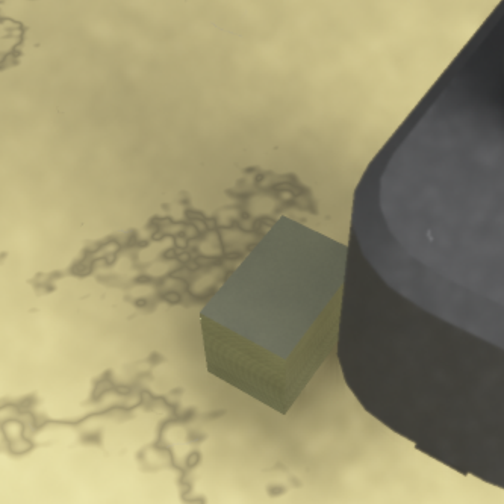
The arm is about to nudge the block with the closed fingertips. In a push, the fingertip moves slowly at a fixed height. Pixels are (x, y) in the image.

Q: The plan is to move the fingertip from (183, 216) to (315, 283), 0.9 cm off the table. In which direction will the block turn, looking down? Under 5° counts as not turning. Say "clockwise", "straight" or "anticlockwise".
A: clockwise

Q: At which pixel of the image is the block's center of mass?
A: (283, 314)
